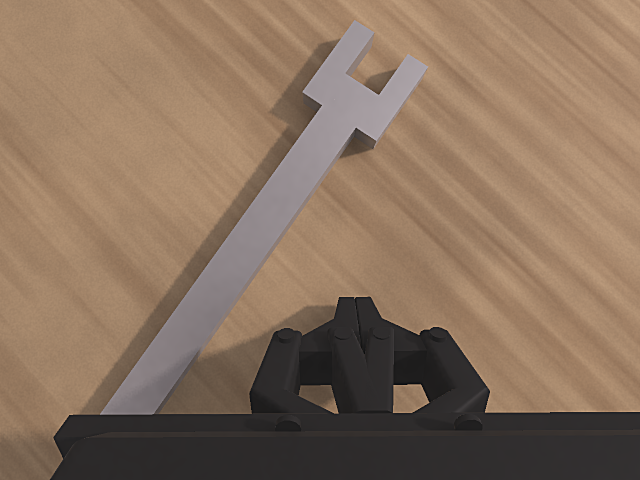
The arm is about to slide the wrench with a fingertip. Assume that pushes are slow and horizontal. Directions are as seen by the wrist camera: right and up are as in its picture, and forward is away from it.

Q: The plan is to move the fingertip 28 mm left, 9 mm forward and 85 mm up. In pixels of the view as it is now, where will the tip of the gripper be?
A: [273, 67]

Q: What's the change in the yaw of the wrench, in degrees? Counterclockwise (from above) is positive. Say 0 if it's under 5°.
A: 22

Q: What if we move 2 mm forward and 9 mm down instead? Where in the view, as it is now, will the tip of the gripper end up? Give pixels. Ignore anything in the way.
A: [353, 338]

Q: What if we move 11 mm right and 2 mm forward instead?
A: [386, 311]
